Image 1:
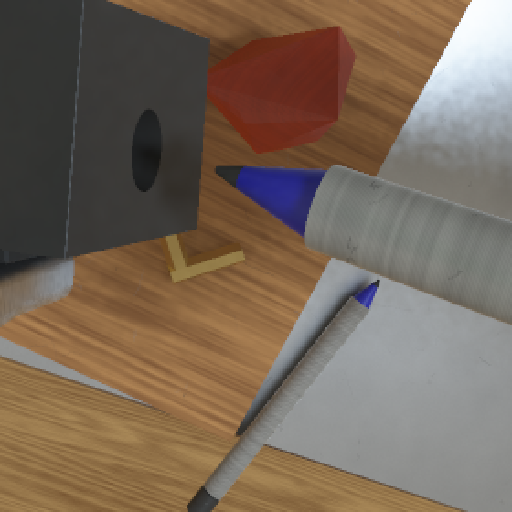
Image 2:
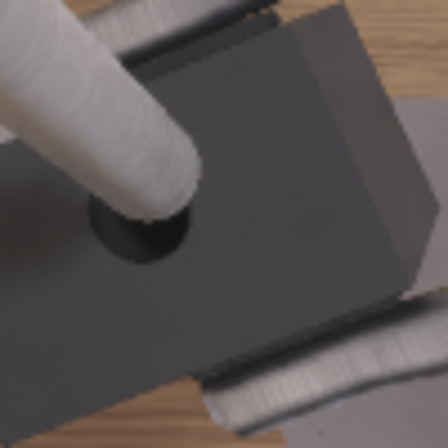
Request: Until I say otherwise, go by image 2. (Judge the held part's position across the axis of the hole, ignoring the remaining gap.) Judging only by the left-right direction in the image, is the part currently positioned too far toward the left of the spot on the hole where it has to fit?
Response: No
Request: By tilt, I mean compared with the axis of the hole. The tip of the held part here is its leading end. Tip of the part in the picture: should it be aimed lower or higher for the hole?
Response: higher
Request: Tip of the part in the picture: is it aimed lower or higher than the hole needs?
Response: lower
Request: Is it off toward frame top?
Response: Yes
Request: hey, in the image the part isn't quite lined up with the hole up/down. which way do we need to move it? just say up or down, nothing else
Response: down
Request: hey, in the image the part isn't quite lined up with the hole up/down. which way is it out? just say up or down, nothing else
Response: up
